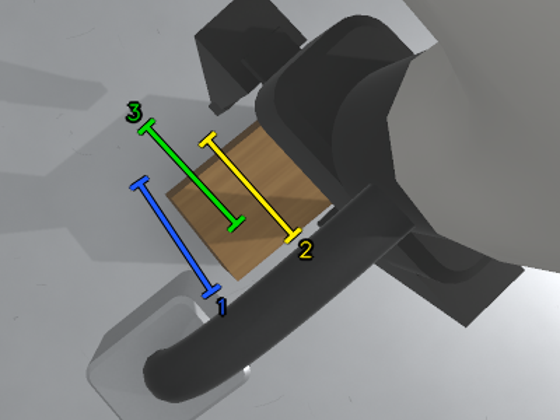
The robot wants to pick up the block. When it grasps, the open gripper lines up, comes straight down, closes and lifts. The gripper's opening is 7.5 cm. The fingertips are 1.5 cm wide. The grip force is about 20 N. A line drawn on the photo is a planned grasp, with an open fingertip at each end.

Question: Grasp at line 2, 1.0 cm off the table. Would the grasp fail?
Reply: No
